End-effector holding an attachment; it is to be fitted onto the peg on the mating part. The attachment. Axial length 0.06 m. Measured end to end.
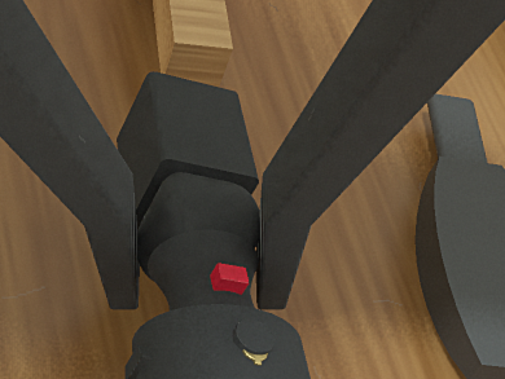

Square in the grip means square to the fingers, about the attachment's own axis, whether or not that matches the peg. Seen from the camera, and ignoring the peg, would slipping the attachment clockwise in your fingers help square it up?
No

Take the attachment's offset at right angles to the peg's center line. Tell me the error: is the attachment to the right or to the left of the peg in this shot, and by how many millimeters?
To the left, 4.6 millimeters

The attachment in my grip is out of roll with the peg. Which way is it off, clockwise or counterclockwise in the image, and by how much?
Clockwise, by 10.2°.

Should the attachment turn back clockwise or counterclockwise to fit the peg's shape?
counterclockwise

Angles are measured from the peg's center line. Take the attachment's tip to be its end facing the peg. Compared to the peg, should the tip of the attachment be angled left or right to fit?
Right.

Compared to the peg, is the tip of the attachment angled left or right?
Left.

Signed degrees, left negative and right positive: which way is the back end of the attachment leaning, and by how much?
+2.4°

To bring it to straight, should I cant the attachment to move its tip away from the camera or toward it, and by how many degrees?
Tip toward the camera, 6.7°

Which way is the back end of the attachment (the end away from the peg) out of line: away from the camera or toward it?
Toward it

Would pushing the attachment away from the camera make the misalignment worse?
No

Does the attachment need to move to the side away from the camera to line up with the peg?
Yes
